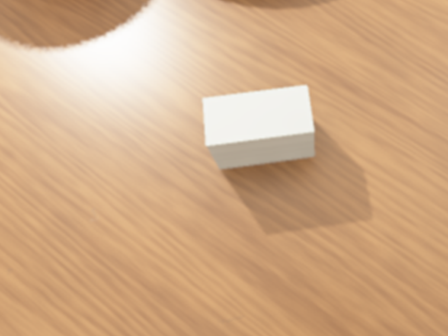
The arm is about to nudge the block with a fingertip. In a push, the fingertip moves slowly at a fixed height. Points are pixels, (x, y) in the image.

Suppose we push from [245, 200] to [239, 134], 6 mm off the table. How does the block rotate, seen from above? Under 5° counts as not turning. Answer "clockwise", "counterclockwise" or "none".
clockwise
